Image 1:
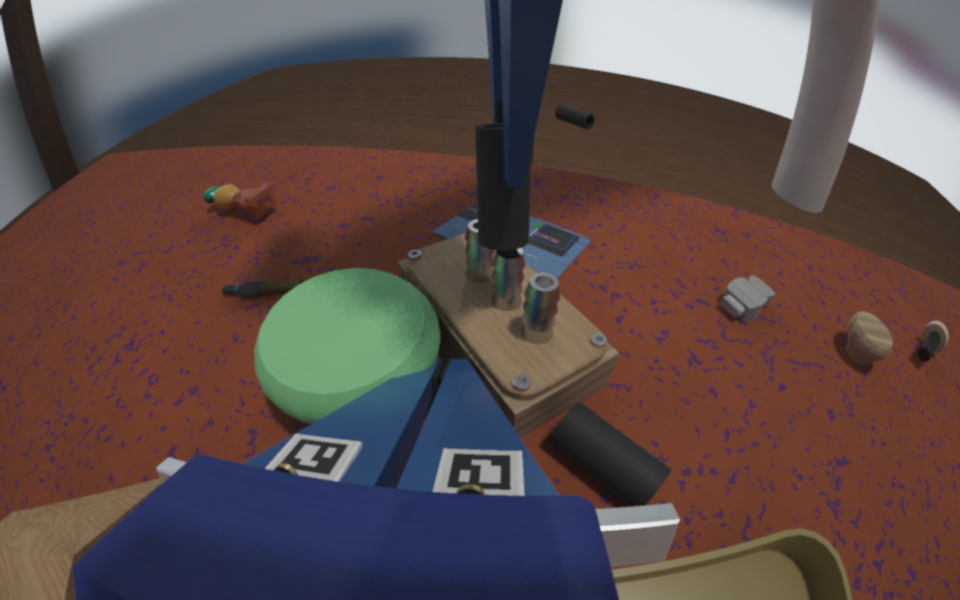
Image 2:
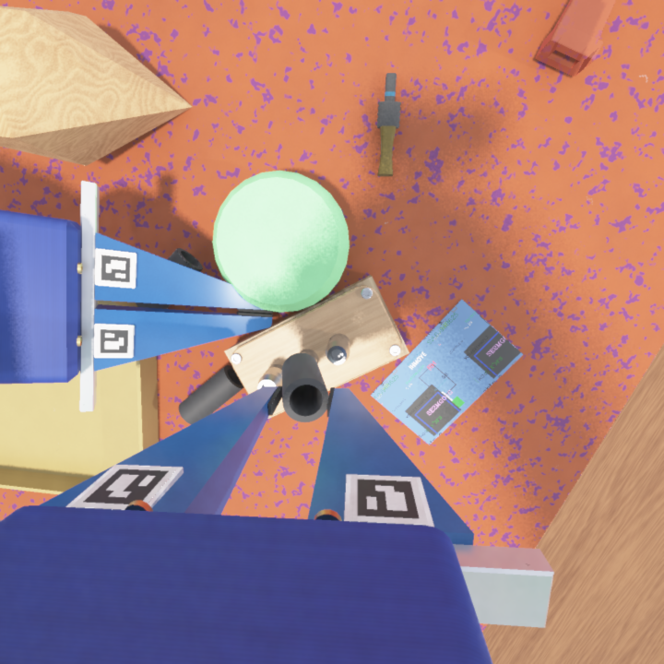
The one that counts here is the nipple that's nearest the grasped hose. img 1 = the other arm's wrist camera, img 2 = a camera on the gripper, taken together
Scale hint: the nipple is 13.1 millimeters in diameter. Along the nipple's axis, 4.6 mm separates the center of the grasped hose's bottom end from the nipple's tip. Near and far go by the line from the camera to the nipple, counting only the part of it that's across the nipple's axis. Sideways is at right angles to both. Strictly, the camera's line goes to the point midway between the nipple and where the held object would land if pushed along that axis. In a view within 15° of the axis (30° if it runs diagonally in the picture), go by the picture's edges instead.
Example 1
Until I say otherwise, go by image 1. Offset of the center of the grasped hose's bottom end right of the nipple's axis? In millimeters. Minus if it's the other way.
-2
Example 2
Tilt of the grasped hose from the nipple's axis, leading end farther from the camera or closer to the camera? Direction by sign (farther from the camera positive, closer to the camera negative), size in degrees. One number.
-12
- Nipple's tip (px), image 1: (509, 251)
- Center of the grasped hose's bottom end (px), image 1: (503, 240)
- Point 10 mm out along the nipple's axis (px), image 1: (510, 228)
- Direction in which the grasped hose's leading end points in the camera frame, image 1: [0.03, 0.86, 0.51]
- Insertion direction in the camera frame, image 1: [0.00, 0.73, 0.68]
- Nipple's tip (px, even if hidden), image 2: (301, 372)
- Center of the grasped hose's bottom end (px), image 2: (300, 370)
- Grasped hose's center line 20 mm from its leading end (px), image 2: (302, 382)
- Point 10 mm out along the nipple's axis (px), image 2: (298, 378)
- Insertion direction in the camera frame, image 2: [0.07, -0.20, 0.98]
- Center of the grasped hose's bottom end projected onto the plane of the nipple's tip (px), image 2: (301, 367)
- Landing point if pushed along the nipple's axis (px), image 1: (503, 250)
